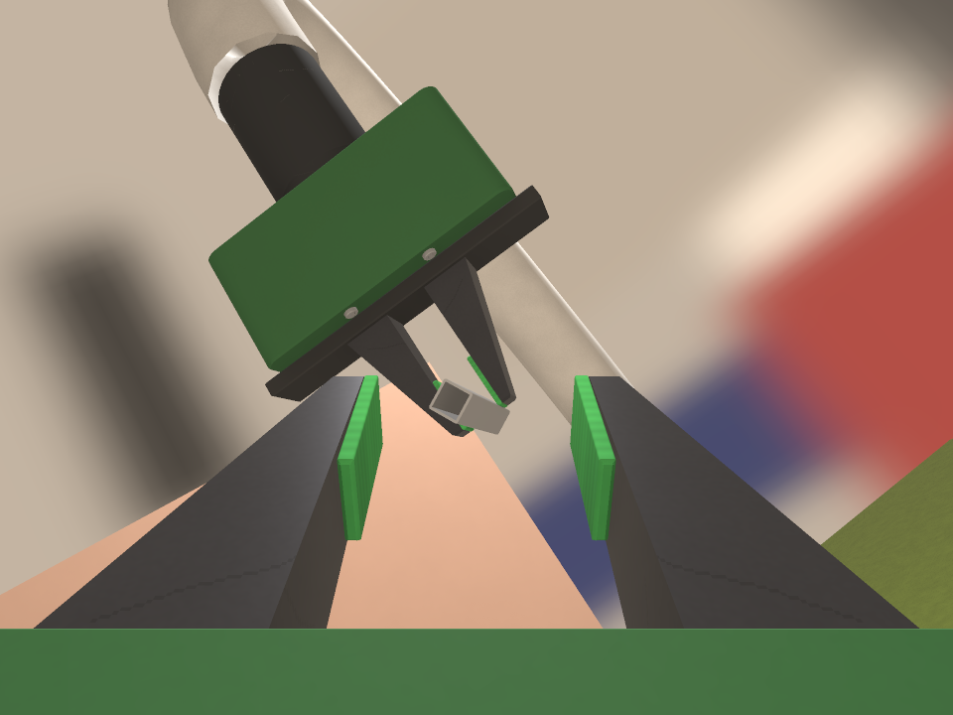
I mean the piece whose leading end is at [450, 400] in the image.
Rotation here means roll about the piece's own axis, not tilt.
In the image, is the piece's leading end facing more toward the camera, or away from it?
Toward

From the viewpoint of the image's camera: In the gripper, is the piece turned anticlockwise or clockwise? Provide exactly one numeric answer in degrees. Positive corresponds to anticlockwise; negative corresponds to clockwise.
27
